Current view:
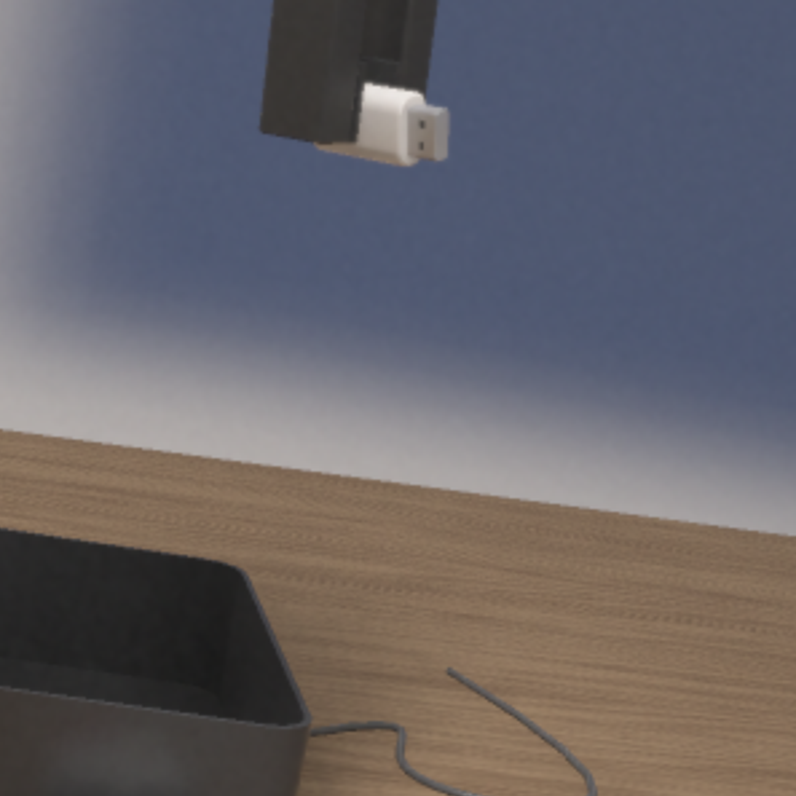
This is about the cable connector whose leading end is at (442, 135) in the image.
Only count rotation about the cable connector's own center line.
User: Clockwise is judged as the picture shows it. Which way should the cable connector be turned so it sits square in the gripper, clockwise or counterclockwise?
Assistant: Clockwise
